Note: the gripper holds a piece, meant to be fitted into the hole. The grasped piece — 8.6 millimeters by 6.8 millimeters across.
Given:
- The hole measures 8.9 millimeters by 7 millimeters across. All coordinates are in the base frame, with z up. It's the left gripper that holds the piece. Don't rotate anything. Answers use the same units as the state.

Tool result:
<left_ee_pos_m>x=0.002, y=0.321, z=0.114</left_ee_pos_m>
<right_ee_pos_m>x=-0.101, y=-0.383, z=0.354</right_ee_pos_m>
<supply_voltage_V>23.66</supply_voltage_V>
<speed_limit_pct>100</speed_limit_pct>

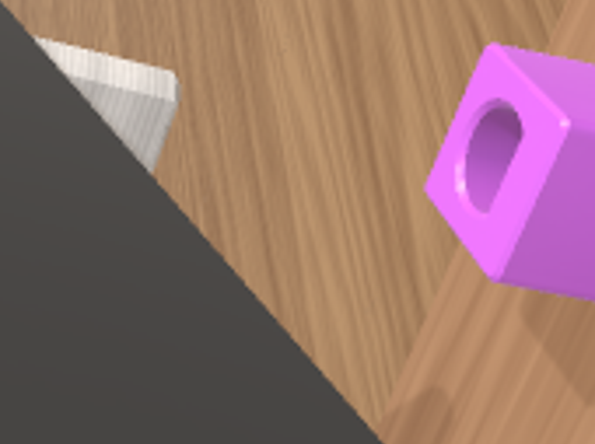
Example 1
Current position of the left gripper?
x=0.002, y=0.321, z=0.114
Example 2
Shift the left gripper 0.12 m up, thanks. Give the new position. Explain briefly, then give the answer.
Now at x=0.002, y=0.321, z=0.114
Move by x=0.000, y=0.000, z=0.120
x: 0.002 + 0.000 = 0.002
y: 0.321 + 0.000 = 0.321
z: 0.114 + 0.120 = 0.234
Answer: x=0.002, y=0.321, z=0.234
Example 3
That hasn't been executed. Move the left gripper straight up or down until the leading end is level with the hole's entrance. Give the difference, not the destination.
x=0.000, y=0.000, z=-0.027
